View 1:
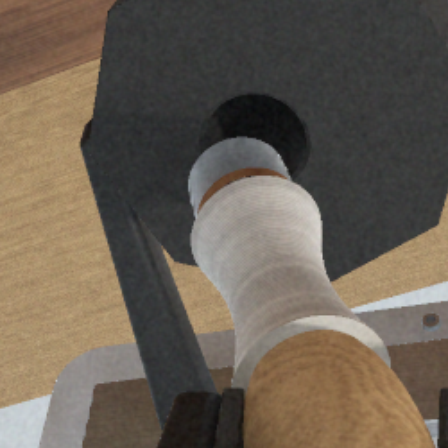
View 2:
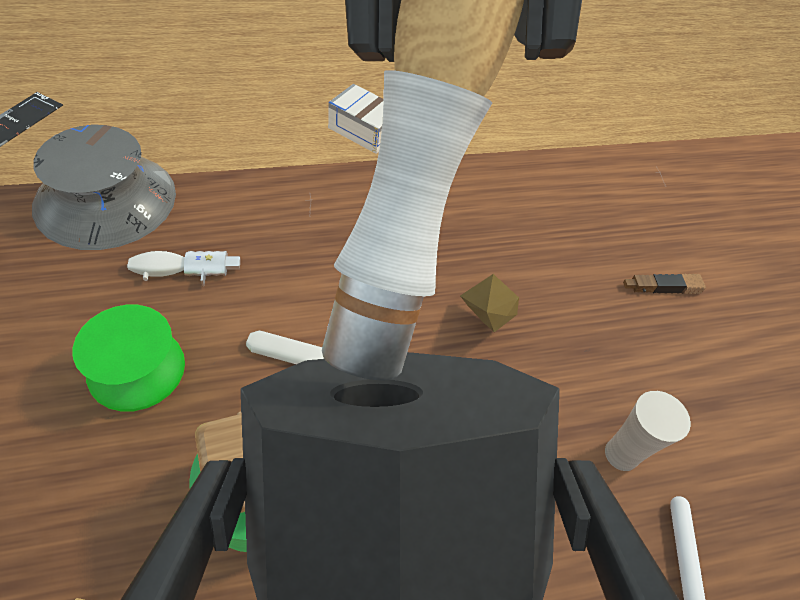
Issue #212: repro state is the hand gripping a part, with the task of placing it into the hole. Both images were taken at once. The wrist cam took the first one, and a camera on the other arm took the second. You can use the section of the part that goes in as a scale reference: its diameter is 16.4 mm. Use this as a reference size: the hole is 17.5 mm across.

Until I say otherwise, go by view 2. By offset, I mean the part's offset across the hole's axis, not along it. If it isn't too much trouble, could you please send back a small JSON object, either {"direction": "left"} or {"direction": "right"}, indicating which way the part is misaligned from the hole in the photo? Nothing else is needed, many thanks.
{"direction": "left"}
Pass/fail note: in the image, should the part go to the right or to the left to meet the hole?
To the right
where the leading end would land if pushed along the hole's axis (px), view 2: (361, 396)
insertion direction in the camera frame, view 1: [0.03, -0.38, 0.92]
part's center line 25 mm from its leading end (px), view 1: (266, 259)
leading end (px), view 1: (237, 179)
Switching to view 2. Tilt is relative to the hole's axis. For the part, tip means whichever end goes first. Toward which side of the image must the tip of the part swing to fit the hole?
Right
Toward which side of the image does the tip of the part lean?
Left
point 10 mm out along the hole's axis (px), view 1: (248, 169)
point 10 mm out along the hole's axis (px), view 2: (376, 344)
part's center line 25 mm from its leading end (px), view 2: (394, 242)
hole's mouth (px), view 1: (254, 143)
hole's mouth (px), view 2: (376, 392)
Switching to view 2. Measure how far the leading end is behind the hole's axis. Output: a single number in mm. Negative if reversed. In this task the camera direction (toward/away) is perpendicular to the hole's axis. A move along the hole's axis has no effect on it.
-3
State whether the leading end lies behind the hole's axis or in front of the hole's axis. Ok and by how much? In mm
in front, 3 mm
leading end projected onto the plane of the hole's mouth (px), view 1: (241, 162)
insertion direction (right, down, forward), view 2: [0.00, 0.99, 0.14]
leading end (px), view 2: (361, 362)
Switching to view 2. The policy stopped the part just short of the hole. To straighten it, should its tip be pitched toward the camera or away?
Its tip should be pitched toward the camera.
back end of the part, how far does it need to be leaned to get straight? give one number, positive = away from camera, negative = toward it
+6°
